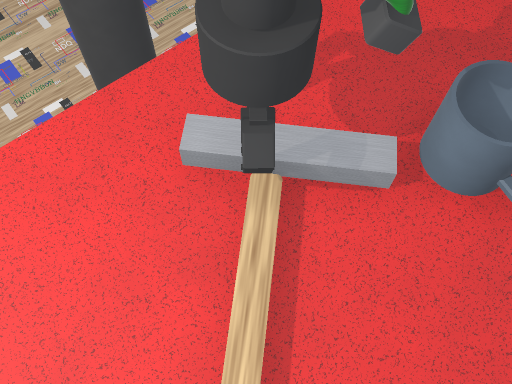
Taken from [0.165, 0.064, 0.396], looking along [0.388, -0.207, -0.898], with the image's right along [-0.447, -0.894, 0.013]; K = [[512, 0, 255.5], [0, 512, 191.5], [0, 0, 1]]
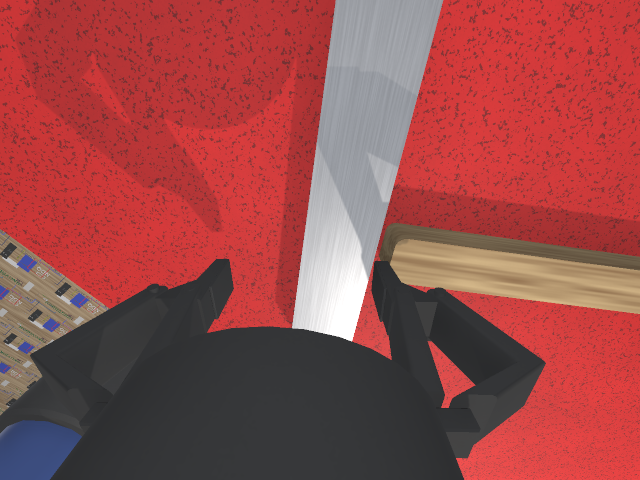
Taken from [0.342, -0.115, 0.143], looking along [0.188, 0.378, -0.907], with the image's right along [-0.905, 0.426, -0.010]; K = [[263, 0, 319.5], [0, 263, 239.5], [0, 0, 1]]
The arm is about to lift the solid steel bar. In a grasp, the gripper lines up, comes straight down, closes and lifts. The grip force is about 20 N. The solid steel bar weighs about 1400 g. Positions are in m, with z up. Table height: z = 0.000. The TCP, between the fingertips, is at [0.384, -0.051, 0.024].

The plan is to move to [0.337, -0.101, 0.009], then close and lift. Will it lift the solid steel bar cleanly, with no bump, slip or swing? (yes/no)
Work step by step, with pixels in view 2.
Open fingertips: [267, 140] and [424, 142]
Their height above the table: 0.009 m
Way in: clear.
The fingers overlap it by 0.018 m from their tips.
Width at the pads: 0.038 m
Once gripped, the pads press on it about 5° from head-on.
Weight: about 1400 g
Center of mass: [341, 219], 0.038 m horizontally from the middle of where it's gripped
That's more twist than the pads can resist.
Answer: no

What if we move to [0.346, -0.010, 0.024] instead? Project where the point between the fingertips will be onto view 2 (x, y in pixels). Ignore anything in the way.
[395, 307]

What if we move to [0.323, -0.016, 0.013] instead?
[425, 272]

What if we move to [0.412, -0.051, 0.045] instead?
[248, 319]
